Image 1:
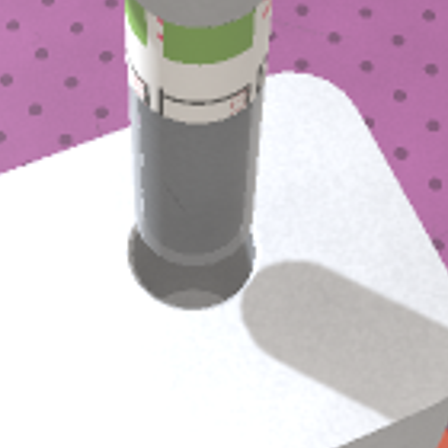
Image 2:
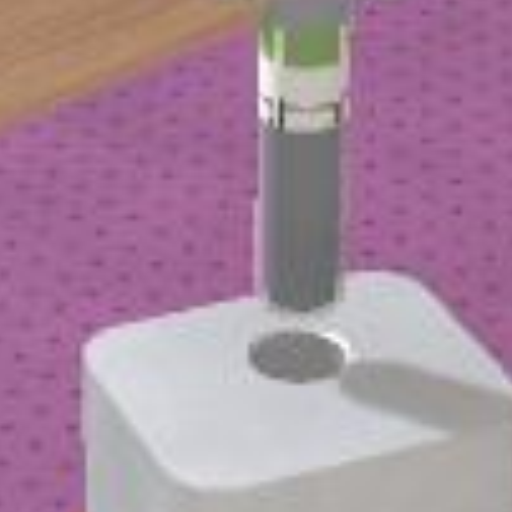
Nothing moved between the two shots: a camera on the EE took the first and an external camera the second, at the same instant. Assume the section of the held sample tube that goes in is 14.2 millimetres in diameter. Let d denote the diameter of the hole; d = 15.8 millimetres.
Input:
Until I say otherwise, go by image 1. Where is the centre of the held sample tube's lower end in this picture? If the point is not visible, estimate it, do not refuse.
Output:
(194, 216)
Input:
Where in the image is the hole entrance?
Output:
(193, 249)
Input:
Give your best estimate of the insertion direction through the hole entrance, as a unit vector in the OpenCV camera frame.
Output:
[-0.01, 0.54, 0.84]
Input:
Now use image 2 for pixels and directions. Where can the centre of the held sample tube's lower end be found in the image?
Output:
(300, 298)
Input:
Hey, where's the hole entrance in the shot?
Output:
(299, 354)
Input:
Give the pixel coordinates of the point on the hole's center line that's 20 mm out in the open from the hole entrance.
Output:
(300, 247)
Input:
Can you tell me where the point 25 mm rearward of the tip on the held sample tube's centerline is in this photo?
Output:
(302, 159)
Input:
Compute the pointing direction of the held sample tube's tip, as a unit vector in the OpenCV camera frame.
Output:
[0.01, 0.90, 0.44]
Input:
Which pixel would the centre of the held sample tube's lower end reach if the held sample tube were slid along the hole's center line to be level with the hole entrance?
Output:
(299, 357)
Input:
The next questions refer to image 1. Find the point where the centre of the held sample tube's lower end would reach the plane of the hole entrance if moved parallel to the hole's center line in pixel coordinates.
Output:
(193, 255)
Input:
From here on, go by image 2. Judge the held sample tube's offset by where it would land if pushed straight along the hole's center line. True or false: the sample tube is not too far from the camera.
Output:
True
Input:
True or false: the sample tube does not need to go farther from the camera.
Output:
False
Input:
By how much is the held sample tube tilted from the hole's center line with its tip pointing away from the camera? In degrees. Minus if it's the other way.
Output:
-1
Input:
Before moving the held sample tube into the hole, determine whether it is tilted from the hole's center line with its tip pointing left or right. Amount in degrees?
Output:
0 degrees
